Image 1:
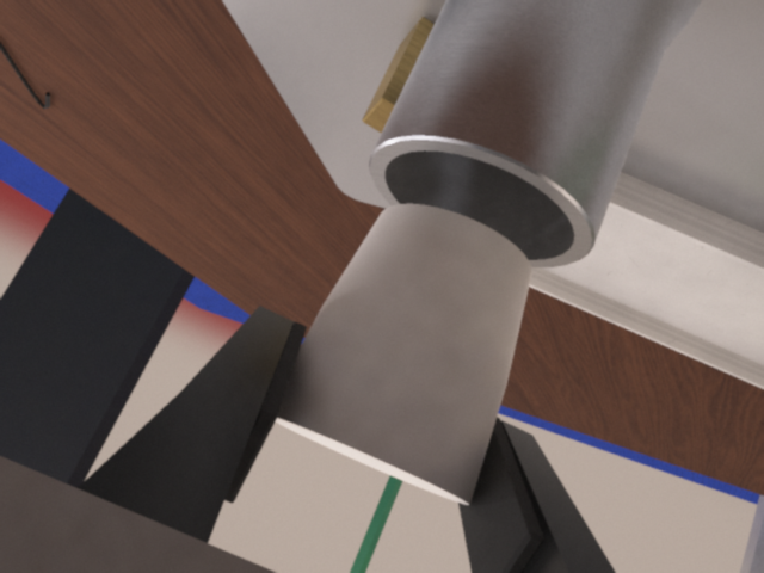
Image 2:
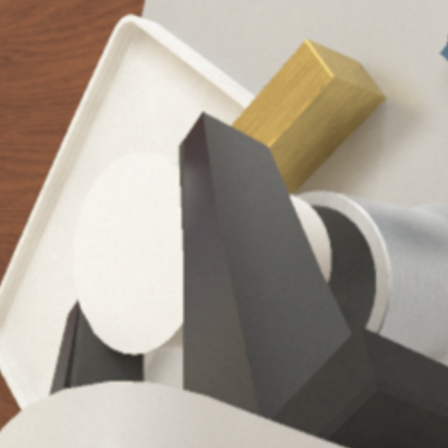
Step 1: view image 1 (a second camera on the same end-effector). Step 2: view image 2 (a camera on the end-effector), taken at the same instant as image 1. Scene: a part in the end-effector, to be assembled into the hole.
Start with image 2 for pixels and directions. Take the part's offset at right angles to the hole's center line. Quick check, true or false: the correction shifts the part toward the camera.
True

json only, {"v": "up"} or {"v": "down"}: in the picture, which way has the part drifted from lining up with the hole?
{"v": "up"}

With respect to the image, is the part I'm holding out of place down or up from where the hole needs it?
up
